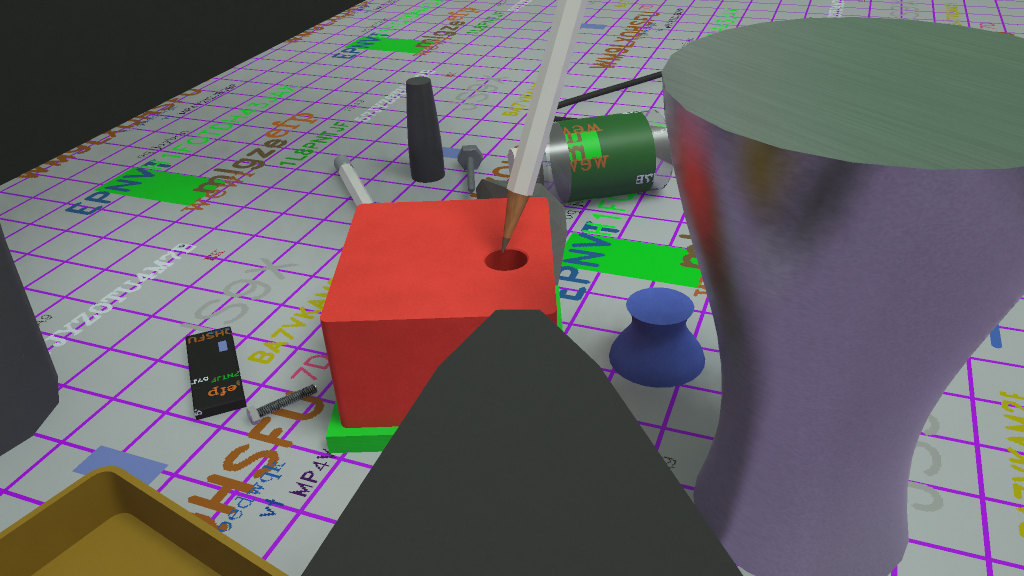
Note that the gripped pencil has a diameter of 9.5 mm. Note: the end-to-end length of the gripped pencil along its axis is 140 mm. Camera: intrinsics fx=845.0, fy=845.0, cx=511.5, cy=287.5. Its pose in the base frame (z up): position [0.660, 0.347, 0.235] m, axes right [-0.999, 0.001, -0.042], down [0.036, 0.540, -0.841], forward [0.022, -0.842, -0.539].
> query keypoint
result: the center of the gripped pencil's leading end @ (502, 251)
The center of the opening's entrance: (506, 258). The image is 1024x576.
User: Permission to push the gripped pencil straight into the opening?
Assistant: Not yet. Tilt the gripped pencil's top 18 degrees left and 16 degrees towards the camera, pivoting on its leading end. Then slide it straight in.
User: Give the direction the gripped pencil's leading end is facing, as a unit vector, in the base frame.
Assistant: [0.31, 0.27, -0.91]
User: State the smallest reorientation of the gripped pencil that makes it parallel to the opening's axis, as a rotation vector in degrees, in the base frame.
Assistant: [-16, 18, 0]
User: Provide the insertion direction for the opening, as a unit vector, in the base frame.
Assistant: [0.00, 0.00, -1.00]
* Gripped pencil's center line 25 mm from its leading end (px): (521, 186)
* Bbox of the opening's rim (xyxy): [484, 248, 527, 270]
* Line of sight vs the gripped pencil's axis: 77 degrees
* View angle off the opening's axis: 59 degrees
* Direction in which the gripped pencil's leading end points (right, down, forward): [-0.27, 0.93, 0.27]
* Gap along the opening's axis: 2.8 mm
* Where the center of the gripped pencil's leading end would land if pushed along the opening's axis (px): (502, 258)
